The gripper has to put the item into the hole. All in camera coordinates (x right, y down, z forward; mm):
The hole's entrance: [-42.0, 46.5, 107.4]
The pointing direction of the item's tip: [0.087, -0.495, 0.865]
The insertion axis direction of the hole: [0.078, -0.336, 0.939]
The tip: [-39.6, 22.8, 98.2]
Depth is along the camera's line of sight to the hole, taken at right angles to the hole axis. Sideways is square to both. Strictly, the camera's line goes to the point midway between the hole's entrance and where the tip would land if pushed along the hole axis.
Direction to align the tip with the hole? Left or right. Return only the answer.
right
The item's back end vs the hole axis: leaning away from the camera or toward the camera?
away
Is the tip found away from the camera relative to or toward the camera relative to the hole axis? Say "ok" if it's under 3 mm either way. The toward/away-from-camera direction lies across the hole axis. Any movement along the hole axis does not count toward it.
toward
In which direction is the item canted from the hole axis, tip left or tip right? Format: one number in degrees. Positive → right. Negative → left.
-5
